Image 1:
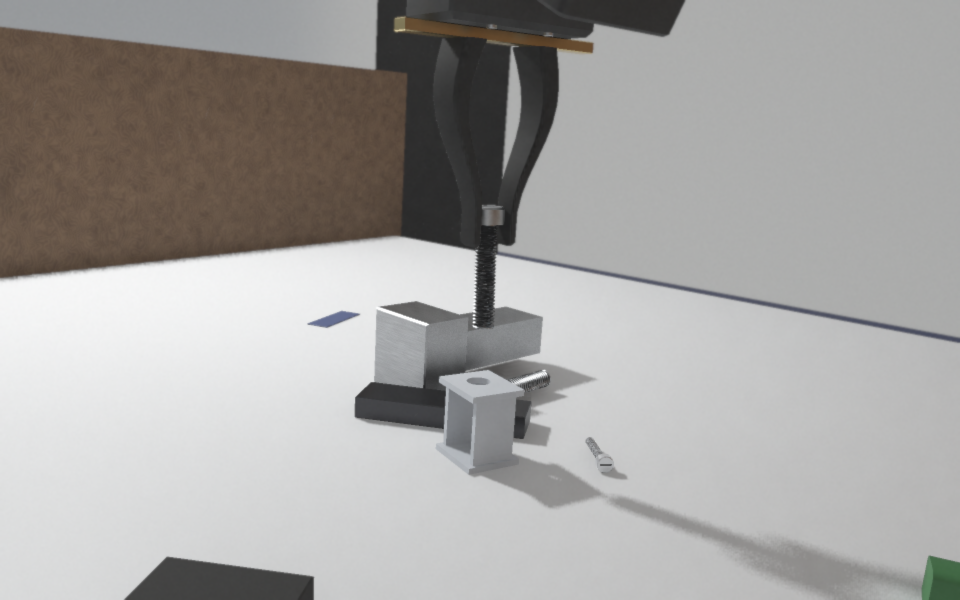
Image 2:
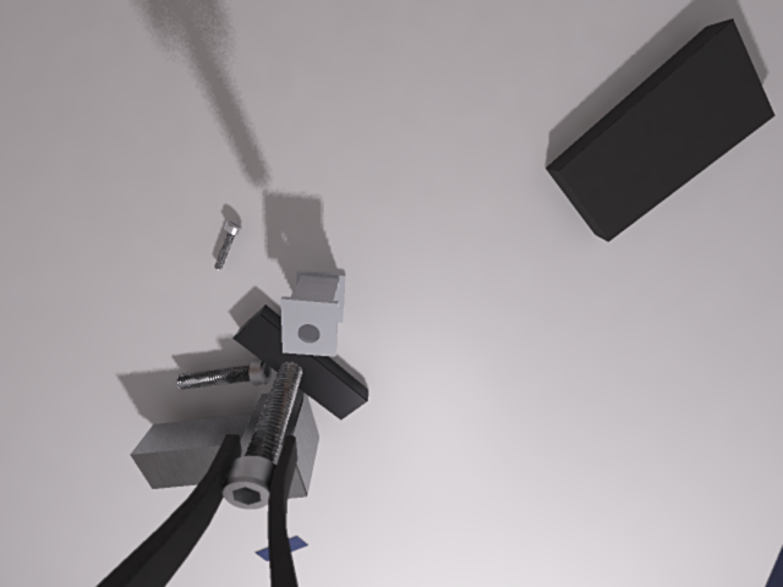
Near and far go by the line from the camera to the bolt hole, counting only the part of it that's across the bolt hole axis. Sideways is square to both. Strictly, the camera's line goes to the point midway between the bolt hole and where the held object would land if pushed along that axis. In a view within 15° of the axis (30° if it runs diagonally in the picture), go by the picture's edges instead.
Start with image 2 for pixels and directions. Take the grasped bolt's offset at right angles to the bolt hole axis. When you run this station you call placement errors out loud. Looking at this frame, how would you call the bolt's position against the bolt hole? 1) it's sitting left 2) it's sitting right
1
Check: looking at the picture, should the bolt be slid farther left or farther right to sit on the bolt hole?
Farther right
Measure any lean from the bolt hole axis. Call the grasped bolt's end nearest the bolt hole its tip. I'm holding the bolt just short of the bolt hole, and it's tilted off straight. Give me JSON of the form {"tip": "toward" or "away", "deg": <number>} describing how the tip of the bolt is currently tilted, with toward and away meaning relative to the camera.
{"tip": "toward", "deg": 2.7}
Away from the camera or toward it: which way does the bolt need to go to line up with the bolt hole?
toward
